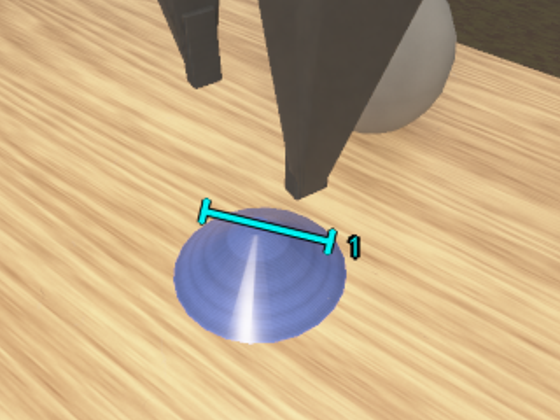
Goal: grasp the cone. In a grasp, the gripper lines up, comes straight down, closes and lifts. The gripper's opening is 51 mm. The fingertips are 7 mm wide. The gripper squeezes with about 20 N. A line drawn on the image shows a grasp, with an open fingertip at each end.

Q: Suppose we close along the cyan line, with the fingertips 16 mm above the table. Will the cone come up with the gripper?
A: No
